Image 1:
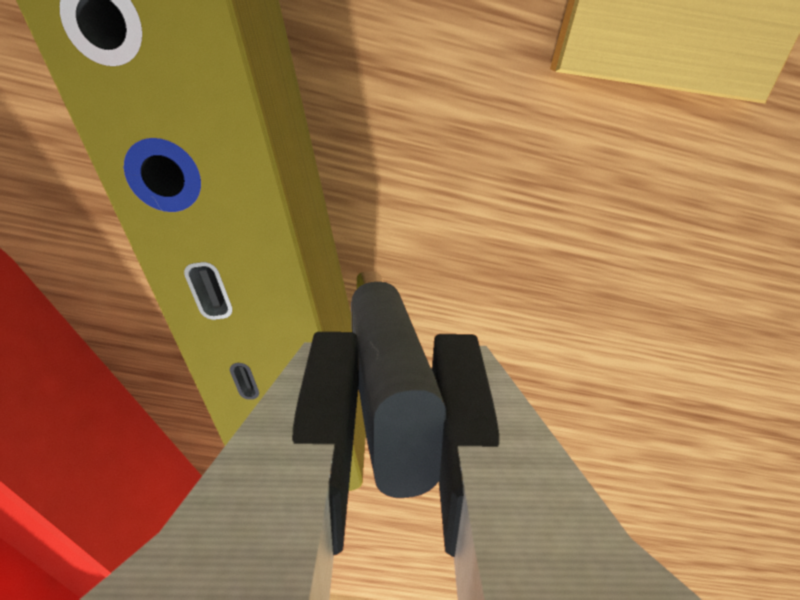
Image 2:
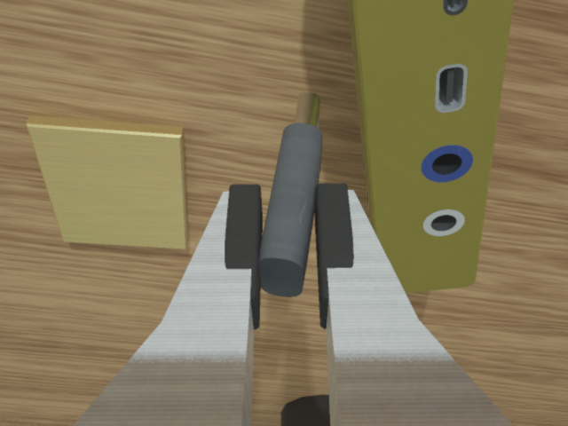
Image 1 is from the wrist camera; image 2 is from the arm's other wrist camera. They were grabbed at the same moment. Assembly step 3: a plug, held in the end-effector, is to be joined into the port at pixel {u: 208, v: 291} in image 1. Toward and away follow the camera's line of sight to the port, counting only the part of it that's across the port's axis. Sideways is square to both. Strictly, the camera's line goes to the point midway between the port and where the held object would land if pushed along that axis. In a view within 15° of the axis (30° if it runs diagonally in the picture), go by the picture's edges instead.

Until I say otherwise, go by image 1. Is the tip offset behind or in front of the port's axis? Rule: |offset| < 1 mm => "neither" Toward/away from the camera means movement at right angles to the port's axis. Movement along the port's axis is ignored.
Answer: in front
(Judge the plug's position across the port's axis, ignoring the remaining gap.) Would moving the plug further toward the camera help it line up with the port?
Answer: No
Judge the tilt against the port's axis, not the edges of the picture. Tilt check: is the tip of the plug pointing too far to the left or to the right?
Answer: left
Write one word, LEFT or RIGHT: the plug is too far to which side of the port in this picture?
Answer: RIGHT
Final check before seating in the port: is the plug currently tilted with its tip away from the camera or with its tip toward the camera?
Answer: It is tilted with its tip 11° away from the camera.
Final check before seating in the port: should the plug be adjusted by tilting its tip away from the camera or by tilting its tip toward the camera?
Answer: It should be adjusted by tilting its tip 11° toward the camera.
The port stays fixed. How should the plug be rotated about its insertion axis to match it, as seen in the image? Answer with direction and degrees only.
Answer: counterclockwise 10 degrees
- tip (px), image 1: (369, 297)
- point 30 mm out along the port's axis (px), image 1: (137, 403)
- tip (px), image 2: (309, 109)
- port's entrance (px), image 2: (450, 89)
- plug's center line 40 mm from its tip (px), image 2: (280, 277)
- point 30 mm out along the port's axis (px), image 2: (485, 189)
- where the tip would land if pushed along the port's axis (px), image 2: (308, 97)
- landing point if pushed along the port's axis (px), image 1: (370, 286)
